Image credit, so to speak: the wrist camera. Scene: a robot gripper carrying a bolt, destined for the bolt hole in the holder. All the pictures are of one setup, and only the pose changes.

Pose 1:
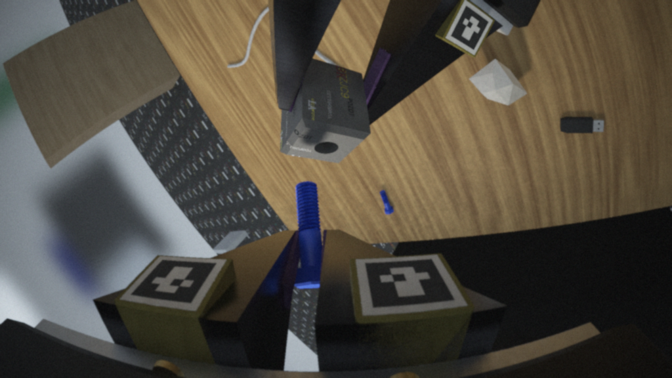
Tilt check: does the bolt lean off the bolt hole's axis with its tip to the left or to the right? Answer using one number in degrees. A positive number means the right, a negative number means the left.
-2

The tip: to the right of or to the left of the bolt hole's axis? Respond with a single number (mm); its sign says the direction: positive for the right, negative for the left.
-7.8

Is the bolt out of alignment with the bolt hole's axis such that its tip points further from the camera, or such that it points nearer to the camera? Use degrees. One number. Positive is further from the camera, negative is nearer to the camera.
+2

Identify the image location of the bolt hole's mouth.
(326, 148)

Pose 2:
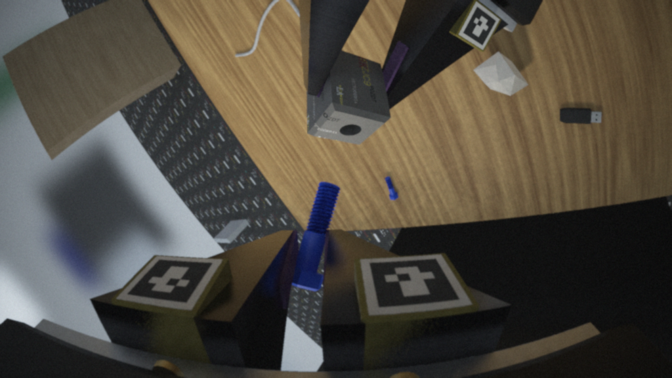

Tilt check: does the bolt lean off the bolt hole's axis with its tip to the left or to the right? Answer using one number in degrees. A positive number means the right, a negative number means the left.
+19

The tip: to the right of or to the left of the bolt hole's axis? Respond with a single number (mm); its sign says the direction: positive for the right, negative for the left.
-9.3

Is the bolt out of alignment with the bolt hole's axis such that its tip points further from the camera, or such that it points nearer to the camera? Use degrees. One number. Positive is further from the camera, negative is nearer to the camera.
-4

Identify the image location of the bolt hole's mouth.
(350, 130)

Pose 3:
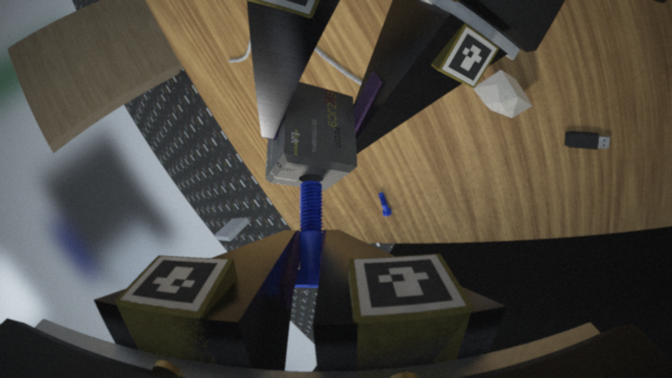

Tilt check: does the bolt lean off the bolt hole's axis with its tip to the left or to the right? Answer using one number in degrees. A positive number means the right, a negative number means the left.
0

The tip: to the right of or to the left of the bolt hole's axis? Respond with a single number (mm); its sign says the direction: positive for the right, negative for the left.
0.0

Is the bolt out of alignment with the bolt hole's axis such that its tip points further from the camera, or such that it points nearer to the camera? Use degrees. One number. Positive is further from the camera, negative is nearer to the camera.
0

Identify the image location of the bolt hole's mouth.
(311, 178)

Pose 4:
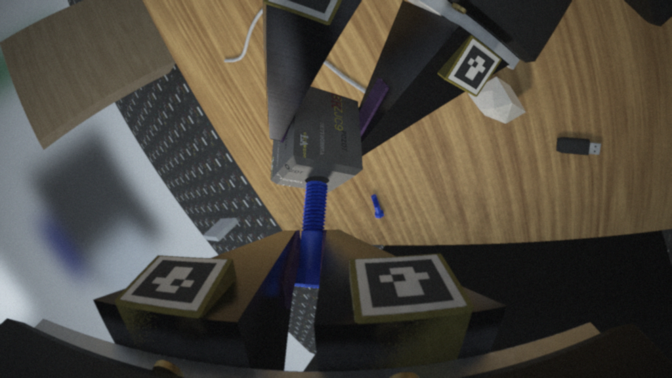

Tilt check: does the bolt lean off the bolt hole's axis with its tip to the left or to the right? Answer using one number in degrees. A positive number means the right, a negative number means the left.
+5

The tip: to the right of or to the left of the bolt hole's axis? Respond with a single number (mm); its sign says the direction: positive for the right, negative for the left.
0.0

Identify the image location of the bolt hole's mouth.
(317, 180)

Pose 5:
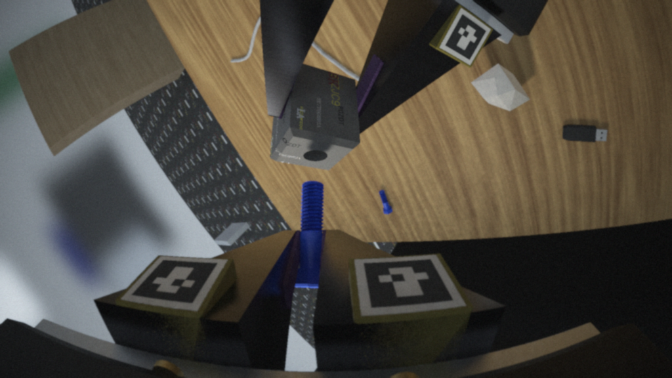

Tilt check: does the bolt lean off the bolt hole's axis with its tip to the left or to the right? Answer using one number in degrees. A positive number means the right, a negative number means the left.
+2

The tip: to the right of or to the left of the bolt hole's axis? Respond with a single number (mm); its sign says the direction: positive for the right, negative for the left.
-0.9

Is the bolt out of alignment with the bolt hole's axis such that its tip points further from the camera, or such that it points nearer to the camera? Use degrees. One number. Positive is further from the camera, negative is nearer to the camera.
0

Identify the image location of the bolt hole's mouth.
(315, 156)

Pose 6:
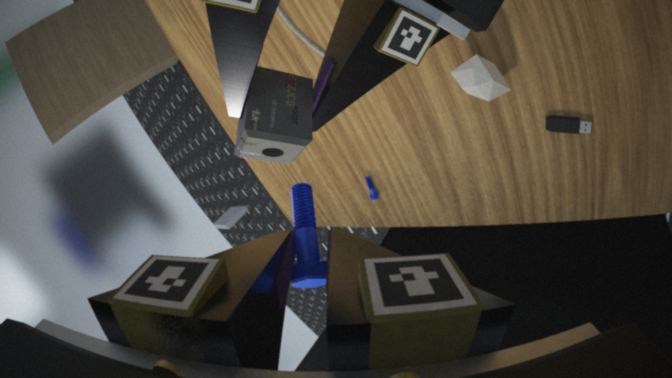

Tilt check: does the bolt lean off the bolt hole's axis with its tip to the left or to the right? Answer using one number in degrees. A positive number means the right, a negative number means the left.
-4

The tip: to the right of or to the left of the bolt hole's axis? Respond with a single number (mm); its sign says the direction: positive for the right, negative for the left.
+11.4

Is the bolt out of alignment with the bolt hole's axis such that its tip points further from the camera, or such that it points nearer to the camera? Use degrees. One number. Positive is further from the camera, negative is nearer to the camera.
+15

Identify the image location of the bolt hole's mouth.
(272, 152)

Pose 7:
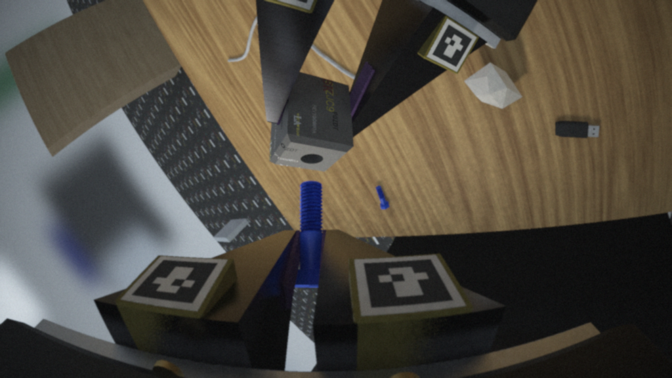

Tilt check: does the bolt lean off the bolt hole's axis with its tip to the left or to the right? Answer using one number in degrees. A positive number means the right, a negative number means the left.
+1

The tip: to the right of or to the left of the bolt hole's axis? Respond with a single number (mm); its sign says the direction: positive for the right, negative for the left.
-0.4

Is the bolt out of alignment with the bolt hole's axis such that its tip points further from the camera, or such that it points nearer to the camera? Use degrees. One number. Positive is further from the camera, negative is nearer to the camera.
0

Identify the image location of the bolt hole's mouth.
(311, 159)
